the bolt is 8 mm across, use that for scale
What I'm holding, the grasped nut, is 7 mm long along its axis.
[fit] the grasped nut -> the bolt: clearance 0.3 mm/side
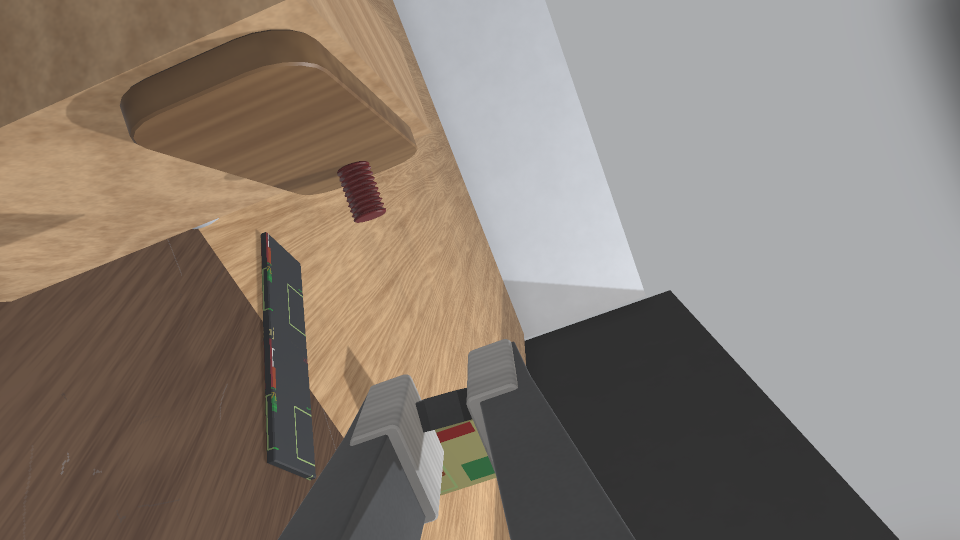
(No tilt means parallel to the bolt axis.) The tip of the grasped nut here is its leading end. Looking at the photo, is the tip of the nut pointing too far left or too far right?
It's pointing too far right.
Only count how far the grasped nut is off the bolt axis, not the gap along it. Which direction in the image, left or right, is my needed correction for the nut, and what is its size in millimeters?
Left, 2.8 mm
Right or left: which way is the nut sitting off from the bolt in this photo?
right
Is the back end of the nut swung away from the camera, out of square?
No
